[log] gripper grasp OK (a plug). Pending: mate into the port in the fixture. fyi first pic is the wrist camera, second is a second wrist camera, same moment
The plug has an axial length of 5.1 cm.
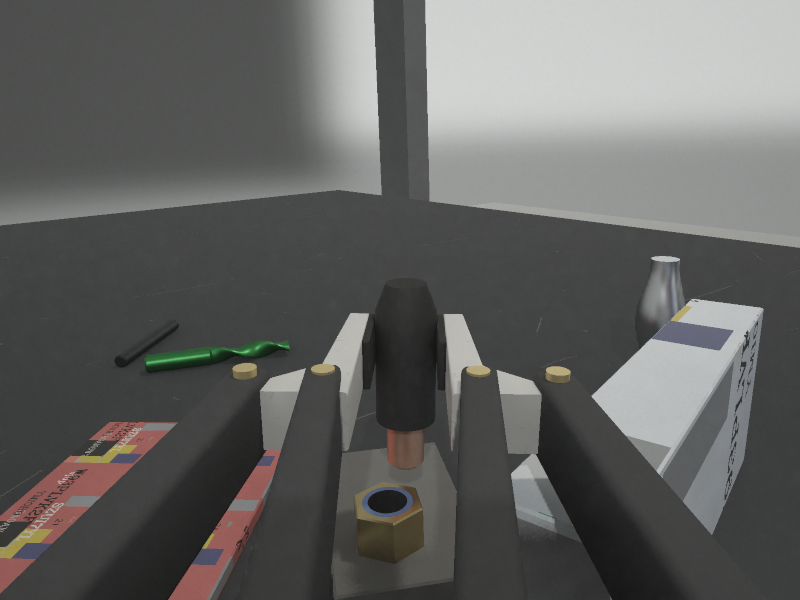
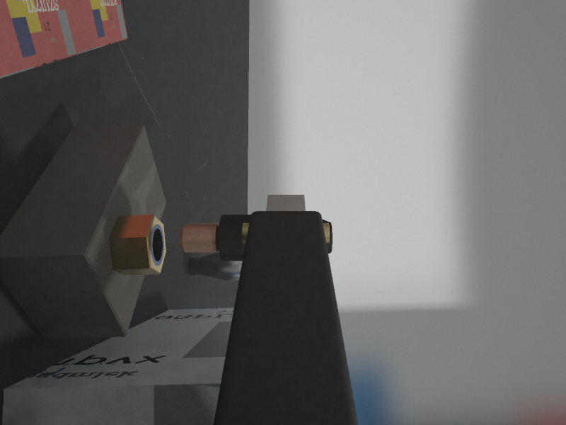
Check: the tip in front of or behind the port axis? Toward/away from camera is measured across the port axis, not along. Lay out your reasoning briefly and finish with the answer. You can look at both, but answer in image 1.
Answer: Image 1: tip at [405, 463], port at [387, 501]
Image 2: tip at [181, 237], port at [157, 244]
Let g be the gap along the axis, d the offset away from image 1's camera, and s the offset to the right in image 1
s ≈ 5.3 mm
In image 1 it looks 9.7 mm out along the axis: 0.83 g + 0.56 d - 0.01 s = 9.7
In image 2 it looks -2.2 mm across the axis (down is positive): -0.62 d + 0.79 s = -2.2
Solving: g = 4.8 mm, d = 10.3 mm
Answer: Behind
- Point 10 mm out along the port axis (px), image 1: [385, 467]
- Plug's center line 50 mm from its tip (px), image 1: [405, 288]
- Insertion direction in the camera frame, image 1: [0.03, 0.96, 0.27]
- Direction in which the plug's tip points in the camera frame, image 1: [0.00, 0.96, 0.28]
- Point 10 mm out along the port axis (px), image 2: [189, 243]
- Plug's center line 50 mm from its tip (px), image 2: [326, 237]
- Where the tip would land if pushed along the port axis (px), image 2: [168, 238]
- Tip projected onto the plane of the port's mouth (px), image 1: [406, 478]
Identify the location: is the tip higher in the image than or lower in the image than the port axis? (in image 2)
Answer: Higher
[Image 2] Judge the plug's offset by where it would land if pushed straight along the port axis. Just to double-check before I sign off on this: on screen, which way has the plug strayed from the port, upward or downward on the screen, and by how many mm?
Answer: Upward, 2.2 mm
